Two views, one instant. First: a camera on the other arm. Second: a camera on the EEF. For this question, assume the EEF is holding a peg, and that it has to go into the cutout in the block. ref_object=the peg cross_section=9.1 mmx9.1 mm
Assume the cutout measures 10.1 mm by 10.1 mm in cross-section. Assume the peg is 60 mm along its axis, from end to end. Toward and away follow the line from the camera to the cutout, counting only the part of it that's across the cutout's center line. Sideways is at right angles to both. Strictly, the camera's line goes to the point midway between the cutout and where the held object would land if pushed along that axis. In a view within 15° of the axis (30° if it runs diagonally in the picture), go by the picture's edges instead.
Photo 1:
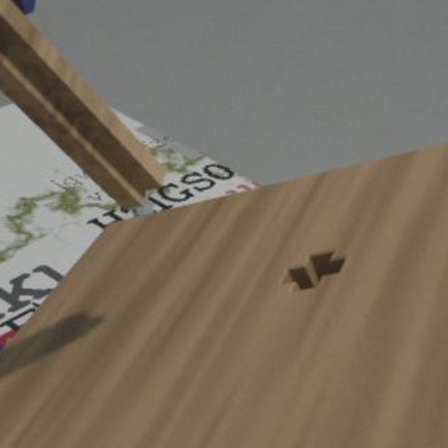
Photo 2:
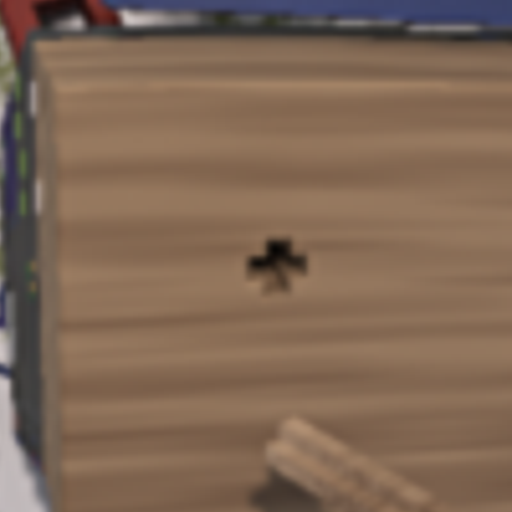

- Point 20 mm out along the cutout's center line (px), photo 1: (259, 157)
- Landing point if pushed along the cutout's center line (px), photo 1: (194, 287)
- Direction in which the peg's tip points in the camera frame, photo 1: [0.33, 0.50, 0.80]
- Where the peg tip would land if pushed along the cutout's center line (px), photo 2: (257, 387)
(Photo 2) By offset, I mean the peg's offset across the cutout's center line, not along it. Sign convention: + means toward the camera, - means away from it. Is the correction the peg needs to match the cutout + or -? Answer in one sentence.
The correction is +.
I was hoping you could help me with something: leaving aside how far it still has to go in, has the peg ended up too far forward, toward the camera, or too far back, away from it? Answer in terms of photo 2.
back
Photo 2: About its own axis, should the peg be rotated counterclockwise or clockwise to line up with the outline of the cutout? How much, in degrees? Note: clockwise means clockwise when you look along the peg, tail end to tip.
Clockwise, 2 degrees
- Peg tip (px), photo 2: (287, 445)
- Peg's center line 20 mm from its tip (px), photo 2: (373, 496)
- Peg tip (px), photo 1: (138, 184)
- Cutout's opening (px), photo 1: (312, 270)
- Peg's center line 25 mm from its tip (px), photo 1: (35, 77)
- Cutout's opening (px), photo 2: (278, 268)
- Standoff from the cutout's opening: 20 mm
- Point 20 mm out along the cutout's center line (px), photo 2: (311, 319)
